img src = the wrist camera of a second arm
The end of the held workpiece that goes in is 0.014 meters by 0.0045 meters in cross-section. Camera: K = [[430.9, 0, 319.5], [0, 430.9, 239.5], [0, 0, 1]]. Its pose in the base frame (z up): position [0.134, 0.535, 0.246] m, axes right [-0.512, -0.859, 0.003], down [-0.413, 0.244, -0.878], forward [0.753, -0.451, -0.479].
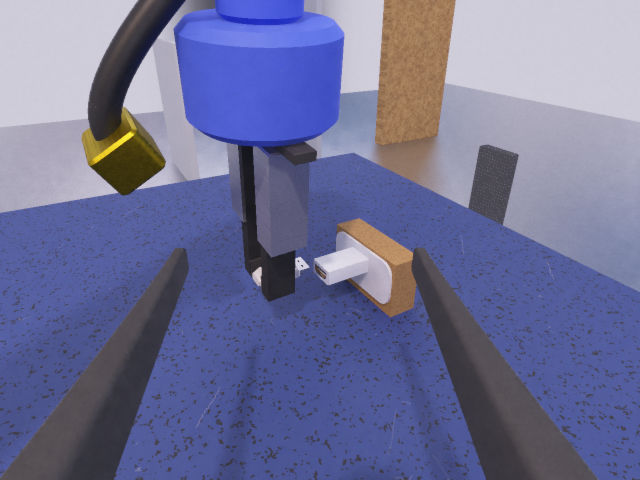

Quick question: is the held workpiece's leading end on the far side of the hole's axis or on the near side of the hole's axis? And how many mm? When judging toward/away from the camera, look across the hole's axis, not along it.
0 mm

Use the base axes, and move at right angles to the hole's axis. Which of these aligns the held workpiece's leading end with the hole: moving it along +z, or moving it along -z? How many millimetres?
7 mm -z

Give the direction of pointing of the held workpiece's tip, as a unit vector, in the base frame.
[0.00, -1.00, 0.00]
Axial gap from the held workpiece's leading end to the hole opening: 10 mm

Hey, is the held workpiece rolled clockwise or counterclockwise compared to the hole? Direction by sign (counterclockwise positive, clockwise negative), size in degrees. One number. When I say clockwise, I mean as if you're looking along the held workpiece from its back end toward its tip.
-7

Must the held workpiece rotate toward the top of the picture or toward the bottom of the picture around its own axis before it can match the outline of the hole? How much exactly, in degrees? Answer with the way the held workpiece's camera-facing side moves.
7° up
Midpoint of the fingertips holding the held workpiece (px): (269, 280)
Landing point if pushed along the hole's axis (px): (316, 260)
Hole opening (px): (320, 272)
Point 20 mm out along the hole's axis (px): (296, 279)
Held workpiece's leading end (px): (305, 264)
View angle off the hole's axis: 64°
